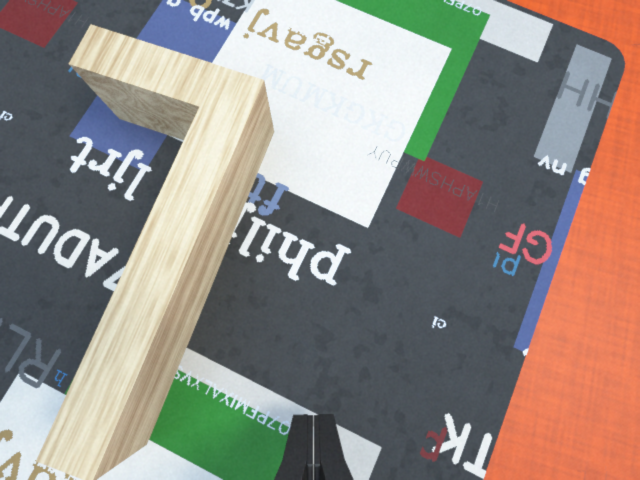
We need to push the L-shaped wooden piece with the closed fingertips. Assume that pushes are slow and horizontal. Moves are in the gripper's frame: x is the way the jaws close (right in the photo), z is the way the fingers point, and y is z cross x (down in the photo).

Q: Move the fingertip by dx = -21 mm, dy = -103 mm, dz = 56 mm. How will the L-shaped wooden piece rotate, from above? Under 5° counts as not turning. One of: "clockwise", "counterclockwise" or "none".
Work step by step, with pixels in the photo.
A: The push goes from [313, 427] to [253, 76].
In the photo, it goes mostly up.
The center of mass is at [176, 211]. Projected to the push's height, it's at [180, 214].
The push's line passes right of the center of mass.
Pushing up, right of the center of mass, turns it counterclockwise.
Answer: counterclockwise

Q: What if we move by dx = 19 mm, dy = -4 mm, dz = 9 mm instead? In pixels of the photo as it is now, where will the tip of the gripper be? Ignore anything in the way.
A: [372, 396]

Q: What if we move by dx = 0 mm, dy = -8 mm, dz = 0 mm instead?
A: [313, 405]
